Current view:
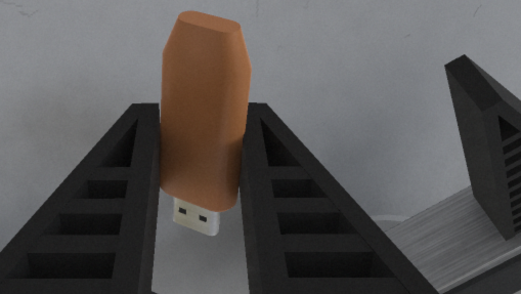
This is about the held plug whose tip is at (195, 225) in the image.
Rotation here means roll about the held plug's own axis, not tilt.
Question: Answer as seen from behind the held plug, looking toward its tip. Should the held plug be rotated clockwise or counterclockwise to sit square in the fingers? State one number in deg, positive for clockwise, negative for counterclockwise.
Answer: -26.1
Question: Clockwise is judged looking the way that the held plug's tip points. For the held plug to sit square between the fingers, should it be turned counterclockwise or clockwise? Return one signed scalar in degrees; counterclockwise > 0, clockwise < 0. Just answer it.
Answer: 26.1
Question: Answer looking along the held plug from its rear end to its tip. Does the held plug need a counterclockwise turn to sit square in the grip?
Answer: yes
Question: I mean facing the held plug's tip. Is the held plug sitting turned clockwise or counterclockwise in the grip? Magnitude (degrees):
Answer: counterclockwise, 26.1°
